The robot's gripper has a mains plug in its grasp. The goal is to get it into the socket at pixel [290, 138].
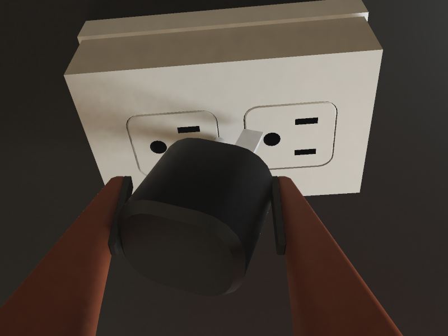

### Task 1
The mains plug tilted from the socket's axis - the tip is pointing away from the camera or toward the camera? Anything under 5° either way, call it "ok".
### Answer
away
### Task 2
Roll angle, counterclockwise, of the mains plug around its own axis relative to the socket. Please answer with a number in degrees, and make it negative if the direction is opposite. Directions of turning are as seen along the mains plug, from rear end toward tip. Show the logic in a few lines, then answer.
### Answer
Across its tip, its midline runs from [213, 141] to [261, 150]
Matched to the socket, that would run from [213, 143] to [262, 148]
So it's rolled about 5° clockwise
Final answer: -5
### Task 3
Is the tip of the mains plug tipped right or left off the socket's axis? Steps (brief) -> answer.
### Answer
Tip at [237, 145]
50 mm back along its center line: [176, 255]
If it were straight, that would be at [241, 278]
The difference has a component of 60.8 px left
At about 4.17 px/mm, that's 60.8 / 4.17 = 14.6 mm
Its rear end leans asin(14.6 / 50) = 17° that way, so its tip points right
Final answer: right
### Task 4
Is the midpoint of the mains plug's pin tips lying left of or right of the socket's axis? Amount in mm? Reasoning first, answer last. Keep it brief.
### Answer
Tip at [237, 145], socket at [290, 138]
Gap along the axis ≈ 2.6 mm
Pushed straight in, it lands at [237, 140]
Its miss has a component of 52.9 px left
Scale that way ≈ 3.08 px/mm
Offset = 52.9 / 3.08 = 17.2 mm
Final answer: 17.2 mm left
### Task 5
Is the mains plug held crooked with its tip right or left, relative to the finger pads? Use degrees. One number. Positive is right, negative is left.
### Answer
18
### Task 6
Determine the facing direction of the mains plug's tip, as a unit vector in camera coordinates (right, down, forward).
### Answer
[0.31, -0.55, 0.77]
